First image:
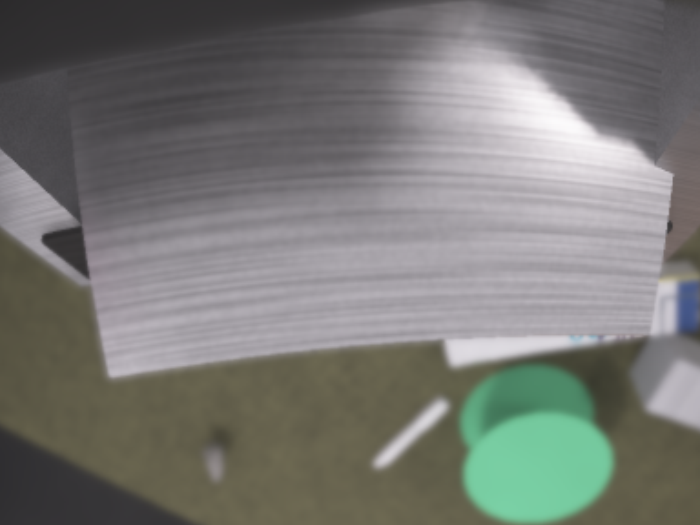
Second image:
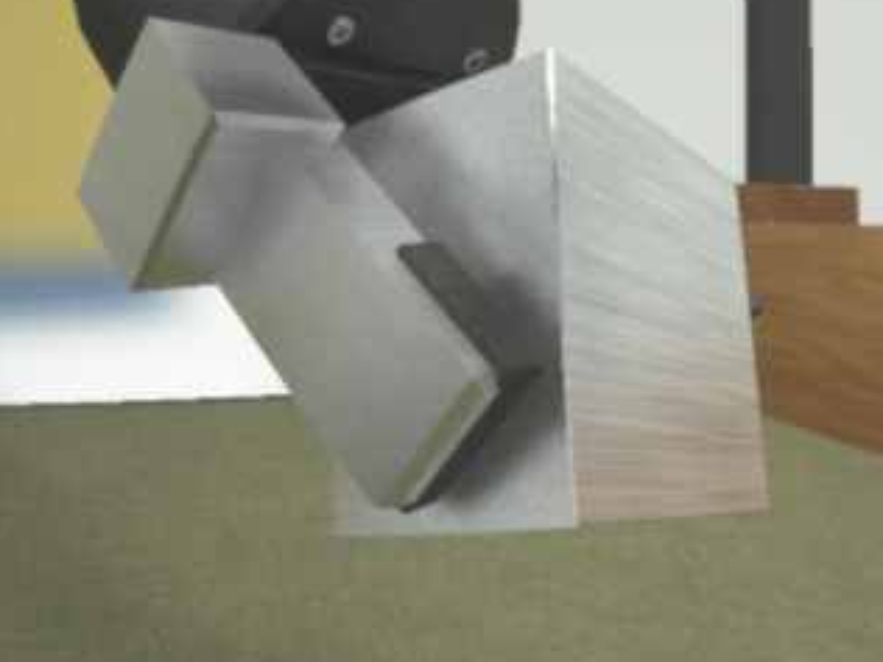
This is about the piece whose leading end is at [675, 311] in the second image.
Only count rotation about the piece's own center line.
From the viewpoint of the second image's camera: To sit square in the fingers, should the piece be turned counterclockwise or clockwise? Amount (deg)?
Counterclockwise, 15°
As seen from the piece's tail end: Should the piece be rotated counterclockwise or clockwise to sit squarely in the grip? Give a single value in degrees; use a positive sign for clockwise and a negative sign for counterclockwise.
15
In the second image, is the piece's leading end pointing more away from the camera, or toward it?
Toward
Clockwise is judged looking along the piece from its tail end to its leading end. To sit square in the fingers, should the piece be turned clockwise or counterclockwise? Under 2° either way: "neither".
Clockwise
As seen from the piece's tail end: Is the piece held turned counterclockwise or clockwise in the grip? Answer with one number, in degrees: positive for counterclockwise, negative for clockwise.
15
